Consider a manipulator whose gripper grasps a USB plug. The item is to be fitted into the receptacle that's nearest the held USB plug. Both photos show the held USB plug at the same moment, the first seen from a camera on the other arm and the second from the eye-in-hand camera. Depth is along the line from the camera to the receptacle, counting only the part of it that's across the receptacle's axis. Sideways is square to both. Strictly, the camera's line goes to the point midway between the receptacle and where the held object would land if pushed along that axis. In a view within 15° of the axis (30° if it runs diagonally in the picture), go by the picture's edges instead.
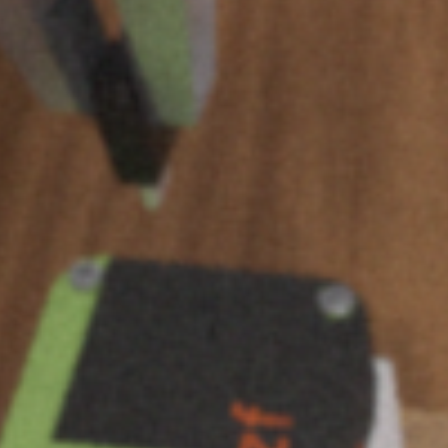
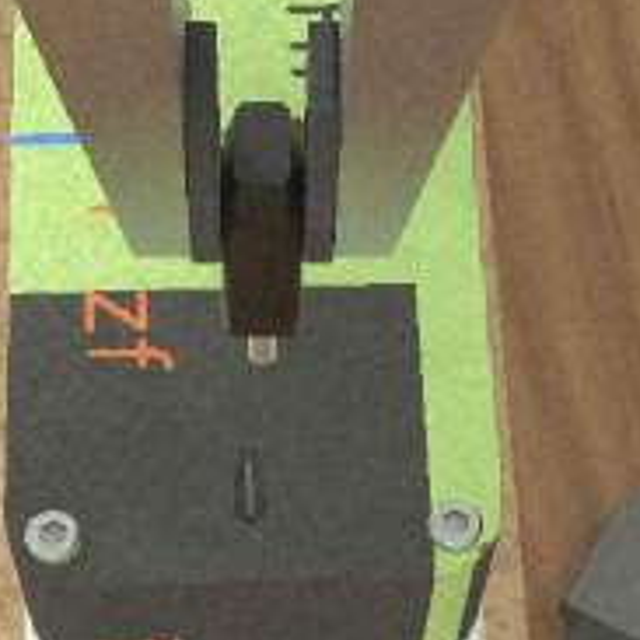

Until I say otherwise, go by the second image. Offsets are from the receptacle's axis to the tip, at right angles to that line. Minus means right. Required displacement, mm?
1.4 mm
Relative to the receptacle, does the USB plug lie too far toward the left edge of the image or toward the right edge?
It lies too far toward the right edge.
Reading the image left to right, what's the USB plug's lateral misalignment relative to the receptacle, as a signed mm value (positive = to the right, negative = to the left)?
+1.4 mm
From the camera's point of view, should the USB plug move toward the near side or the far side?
Toward the far side.
